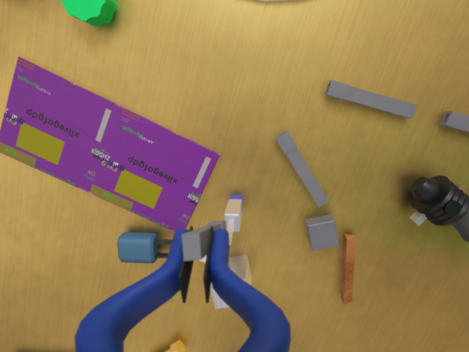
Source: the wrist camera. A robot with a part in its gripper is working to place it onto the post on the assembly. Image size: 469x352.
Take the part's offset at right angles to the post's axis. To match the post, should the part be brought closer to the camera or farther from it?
Farther

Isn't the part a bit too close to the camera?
Yes

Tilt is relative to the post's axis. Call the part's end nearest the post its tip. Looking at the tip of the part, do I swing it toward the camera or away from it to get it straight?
Toward

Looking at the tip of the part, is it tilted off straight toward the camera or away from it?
Away

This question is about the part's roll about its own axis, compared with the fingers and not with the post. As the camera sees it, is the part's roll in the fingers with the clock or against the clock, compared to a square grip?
against the clock

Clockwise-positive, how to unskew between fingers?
+5°

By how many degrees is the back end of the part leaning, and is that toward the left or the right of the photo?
6°, toward the left.

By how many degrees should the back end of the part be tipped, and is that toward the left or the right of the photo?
6°, toward the right.

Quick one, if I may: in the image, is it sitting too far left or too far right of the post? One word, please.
left

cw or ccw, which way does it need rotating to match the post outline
cw

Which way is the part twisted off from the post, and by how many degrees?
Counterclockwise, 7°

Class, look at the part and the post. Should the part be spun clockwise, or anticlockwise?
clockwise
